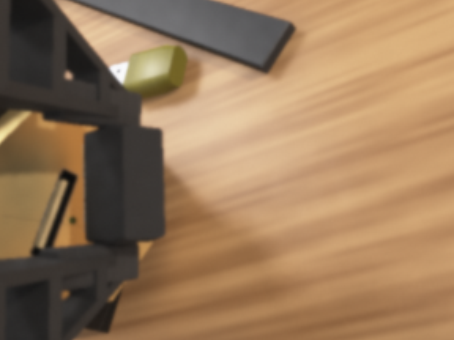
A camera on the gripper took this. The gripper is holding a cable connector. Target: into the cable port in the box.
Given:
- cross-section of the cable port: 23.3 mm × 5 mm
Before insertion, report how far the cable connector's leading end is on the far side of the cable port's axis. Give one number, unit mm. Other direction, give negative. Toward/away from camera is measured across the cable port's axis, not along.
4.8
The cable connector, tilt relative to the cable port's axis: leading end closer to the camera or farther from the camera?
Farther
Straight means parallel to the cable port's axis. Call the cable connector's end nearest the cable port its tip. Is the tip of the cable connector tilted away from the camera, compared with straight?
Yes
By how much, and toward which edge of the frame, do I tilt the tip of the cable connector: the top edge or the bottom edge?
2.6° toward the top edge
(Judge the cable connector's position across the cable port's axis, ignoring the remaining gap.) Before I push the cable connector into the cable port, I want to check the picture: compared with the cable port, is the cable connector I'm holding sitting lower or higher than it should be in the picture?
higher
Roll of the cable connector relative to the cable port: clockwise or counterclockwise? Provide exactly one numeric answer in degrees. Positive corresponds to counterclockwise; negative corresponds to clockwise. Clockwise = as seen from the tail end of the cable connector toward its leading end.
21.5
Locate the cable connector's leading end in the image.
(91, 189)
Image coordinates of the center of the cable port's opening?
(55, 213)
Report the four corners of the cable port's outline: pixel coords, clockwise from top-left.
(62, 168), (78, 175), (47, 260), (30, 254)
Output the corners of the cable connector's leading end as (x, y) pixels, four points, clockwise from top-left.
(82, 144), (99, 145), (101, 232), (83, 233)
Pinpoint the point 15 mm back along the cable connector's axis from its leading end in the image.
(116, 185)
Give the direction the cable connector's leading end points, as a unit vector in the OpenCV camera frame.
[-0.70, 0.05, 0.72]
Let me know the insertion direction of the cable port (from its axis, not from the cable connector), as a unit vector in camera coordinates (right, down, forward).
[-0.88, -0.01, 0.48]
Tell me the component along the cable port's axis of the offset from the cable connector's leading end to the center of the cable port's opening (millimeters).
7.3
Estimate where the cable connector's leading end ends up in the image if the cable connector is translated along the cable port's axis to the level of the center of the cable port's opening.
(73, 188)
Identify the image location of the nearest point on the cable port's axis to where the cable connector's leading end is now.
(74, 214)
